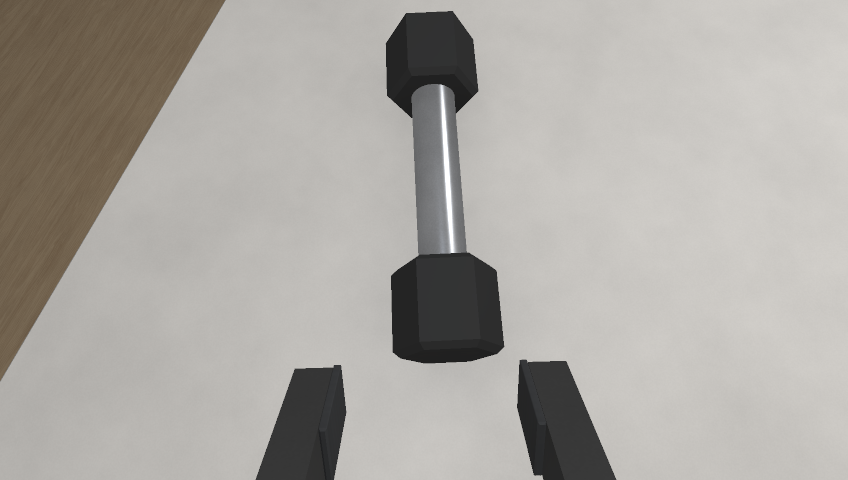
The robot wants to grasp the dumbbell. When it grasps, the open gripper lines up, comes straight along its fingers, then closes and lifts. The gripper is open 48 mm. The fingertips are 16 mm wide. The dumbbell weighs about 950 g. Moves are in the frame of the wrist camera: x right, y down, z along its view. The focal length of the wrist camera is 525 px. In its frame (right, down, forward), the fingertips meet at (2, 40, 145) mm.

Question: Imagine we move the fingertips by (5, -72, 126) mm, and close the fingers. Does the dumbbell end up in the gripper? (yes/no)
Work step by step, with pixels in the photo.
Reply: Open fingertips: (390, 179) and (483, 176)
Their height above the table: 26 mm
Way in: clear.
The fingers overlap it by 20 mm from their tips.
Width at the pads: 23 mm
Once gripped, the pads press on it head-on.
Weight: about 950 g
Center of mass: (437, 176)
The pads can hold that.
Answer: yes

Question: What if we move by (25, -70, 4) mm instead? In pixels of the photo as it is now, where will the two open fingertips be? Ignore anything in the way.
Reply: (434, 138) and (603, 133)

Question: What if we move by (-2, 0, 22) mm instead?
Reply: (347, 368) and (498, 364)

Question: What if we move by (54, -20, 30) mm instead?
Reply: (518, 303) and (662, 299)

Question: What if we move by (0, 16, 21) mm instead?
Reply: (354, 419) and (505, 415)

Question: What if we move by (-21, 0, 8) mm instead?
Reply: (275, 380) and (440, 375)

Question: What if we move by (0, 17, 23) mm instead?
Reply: (354, 420) and (505, 416)

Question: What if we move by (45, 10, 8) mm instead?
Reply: (503, 413) and (668, 408)

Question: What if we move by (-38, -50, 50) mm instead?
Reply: (262, 216) and (391, 212)
